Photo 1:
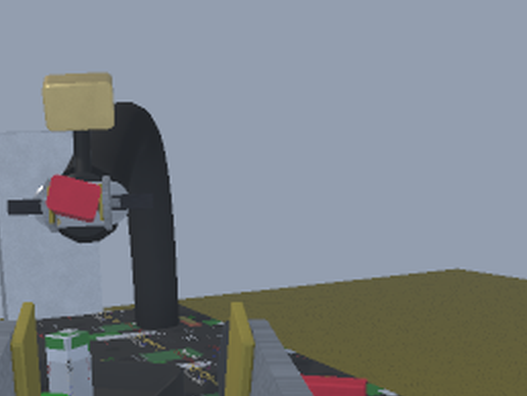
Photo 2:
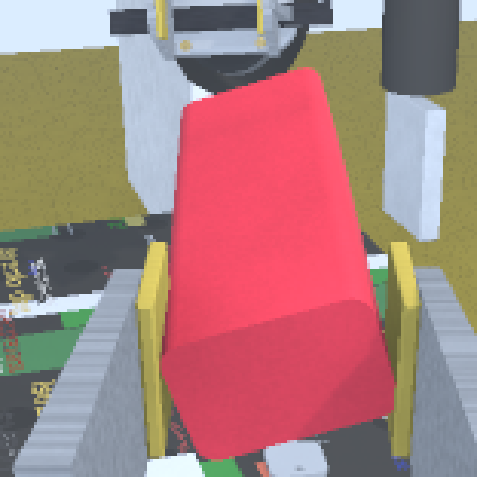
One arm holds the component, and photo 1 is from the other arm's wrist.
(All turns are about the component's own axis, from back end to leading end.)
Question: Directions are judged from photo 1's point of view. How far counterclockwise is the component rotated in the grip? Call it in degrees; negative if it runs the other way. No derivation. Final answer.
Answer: -17

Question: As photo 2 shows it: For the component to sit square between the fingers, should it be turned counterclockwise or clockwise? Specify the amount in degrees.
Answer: clockwise, 17 degrees

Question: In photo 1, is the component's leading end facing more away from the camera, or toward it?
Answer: toward

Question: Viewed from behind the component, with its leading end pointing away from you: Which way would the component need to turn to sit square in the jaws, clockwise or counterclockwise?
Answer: clockwise
